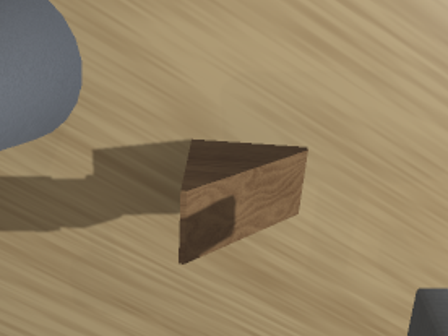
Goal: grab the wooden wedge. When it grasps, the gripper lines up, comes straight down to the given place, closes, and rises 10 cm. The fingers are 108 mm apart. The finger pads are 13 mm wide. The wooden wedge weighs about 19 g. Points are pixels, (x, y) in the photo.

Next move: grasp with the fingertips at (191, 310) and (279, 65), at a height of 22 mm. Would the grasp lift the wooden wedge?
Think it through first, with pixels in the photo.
Way in: clear.
The fingers overlap it by 17 mm from their tips.
Width at the pads: 31 mm
Once gripped, the pads press on it about 15° from head-on.
Weight: about 19 g
Center of mass: (229, 192), 2 mm horizontally from the middle of where it's gripped
The pads can hold that.
Answer: Yes
